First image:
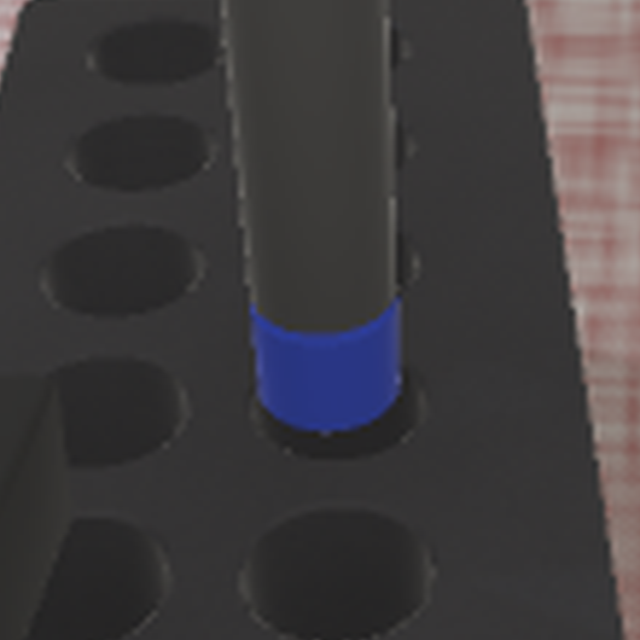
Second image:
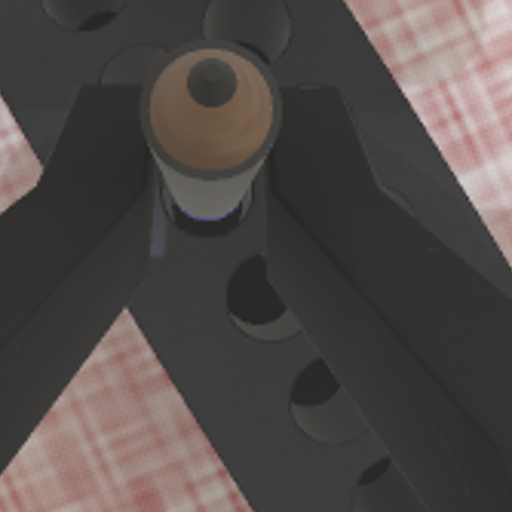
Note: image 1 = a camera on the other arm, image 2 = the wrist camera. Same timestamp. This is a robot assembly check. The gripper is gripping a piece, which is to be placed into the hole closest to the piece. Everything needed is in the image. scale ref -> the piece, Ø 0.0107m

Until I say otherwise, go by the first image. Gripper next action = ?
It's lined up and straight, so slide it straight in.

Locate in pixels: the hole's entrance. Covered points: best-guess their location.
(338, 398)

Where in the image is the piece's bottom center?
(330, 394)

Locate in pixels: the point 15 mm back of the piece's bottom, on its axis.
(319, 231)

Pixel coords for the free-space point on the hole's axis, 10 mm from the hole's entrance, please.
(332, 294)

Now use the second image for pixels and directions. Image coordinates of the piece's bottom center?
(207, 185)

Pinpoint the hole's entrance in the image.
(207, 191)

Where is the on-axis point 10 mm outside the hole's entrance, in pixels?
(207, 187)

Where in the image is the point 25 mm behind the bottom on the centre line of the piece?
(208, 171)

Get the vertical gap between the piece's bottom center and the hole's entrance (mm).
1.1

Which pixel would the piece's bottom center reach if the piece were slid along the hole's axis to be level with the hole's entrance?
(207, 185)

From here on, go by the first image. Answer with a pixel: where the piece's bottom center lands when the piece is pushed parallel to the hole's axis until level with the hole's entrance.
(330, 405)
